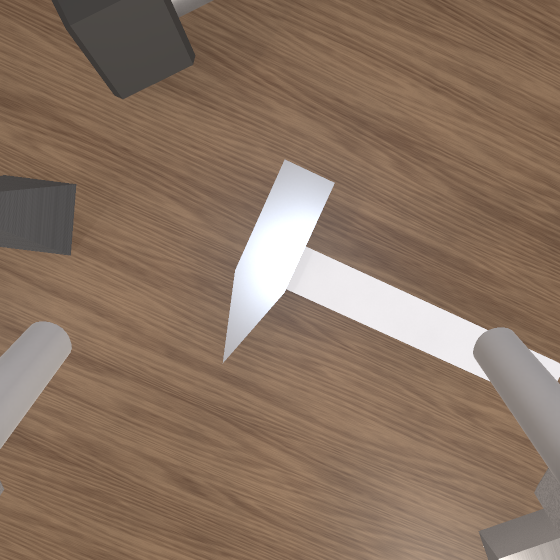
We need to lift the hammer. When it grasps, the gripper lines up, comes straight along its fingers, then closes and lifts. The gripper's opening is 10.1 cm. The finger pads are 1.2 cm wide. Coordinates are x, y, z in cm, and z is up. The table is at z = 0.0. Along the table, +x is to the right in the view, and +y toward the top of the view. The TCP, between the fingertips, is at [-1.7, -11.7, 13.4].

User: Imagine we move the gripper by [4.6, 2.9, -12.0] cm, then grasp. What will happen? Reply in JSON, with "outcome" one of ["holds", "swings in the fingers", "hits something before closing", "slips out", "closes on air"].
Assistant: {"outcome": "hits something before closing"}

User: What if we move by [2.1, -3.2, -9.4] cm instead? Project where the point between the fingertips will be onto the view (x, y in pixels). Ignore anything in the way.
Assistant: [315, 356]

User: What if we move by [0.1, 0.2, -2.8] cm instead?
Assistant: [278, 314]
